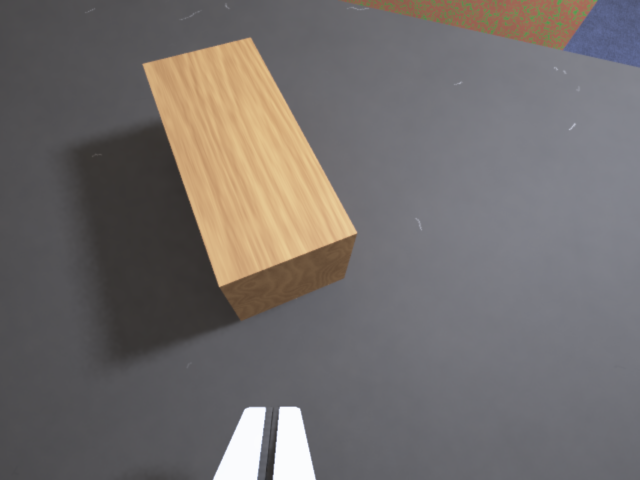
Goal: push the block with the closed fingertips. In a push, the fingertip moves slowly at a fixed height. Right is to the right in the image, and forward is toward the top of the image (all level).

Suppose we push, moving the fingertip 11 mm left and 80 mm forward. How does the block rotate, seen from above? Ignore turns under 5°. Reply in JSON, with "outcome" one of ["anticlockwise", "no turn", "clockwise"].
{"outcome": "no turn"}

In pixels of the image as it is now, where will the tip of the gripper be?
(258, 203)
